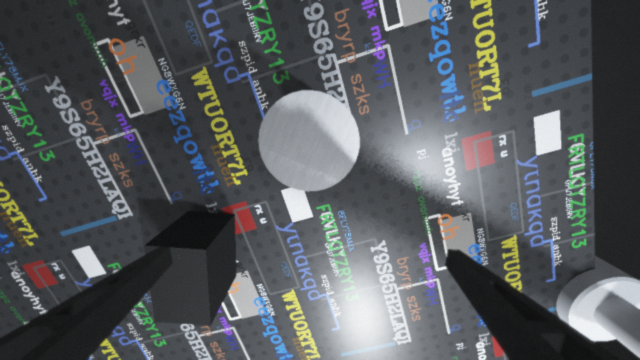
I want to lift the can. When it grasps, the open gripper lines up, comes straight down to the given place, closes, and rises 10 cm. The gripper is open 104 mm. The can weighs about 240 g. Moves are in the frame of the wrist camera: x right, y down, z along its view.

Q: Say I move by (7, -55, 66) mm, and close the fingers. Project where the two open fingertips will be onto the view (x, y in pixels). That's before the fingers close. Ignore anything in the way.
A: (241, 138) and (406, 138)

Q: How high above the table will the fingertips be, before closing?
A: 105 mm

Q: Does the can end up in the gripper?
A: Yes.
